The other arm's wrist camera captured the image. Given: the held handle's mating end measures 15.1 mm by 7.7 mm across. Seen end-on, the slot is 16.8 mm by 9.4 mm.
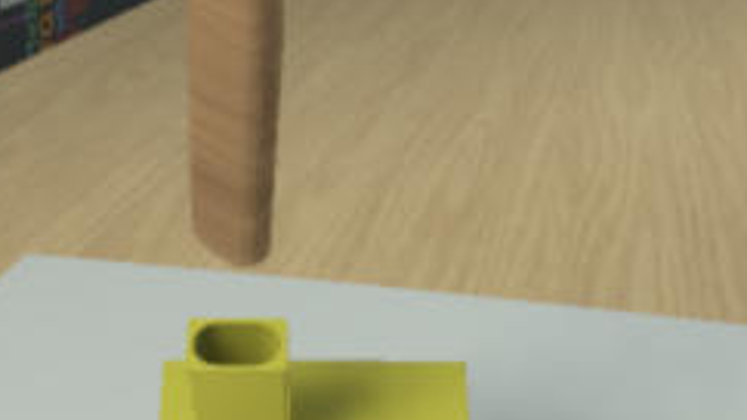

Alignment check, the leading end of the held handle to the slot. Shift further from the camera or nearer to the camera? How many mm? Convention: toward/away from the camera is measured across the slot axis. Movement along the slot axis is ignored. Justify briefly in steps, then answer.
Leading end at (230, 251), slot at (236, 343)
Gap along the axis ≈ 23.3 mm
Pushed straight in, it lands at (237, 322)
Its miss has a component of 20.9 px further from the camera
Scale that way ≈ 4.45 px/mm
Offset = 20.9 / 4.45 = 4.7 mm
So: nearer, 4.7 mm
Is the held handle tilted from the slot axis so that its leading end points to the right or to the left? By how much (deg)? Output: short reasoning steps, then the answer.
Leading end at (230, 251)
50 mm back along its center line: (234, 45)
If it were straight, that would be at (215, 45)
The difference has a component of 18.6 px to the right
At about 7.02 px/mm, that's 18.6 / 7.02 = 2.6 mm
Its tail end leans asin(2.6 / 50) = 3° that way, so its leading end points to the left
So: left, 3 deg
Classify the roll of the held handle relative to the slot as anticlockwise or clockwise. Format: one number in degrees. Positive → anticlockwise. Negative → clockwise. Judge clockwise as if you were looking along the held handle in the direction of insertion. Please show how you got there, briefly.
Across its leading end, its midline runs from (210, 239) to (251, 263)
Matched to the slot, that would run from (205, 250) to (256, 252)
So it's rolled about 33° clockwise
So: -33
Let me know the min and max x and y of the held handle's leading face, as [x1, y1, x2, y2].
[207, 234, 254, 267]
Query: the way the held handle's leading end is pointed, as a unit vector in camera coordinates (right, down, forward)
[-0.14, 0.50, 0.86]
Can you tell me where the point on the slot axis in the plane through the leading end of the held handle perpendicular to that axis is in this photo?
(230, 273)
